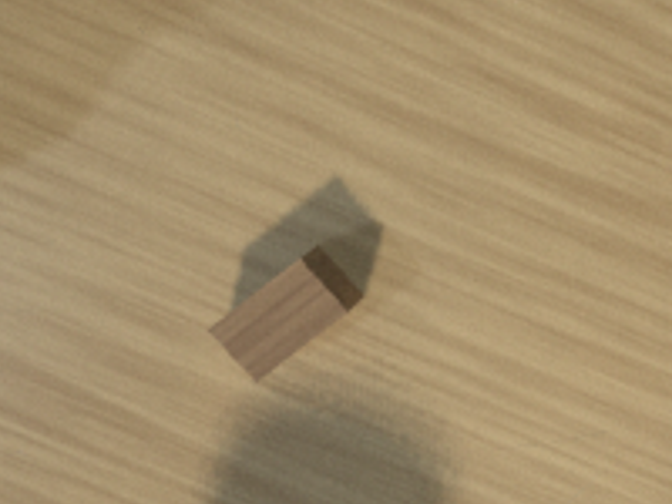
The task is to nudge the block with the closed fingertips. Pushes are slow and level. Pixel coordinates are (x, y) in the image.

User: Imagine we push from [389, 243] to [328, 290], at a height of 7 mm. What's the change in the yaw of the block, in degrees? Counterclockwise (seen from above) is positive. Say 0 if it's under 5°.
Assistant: 0
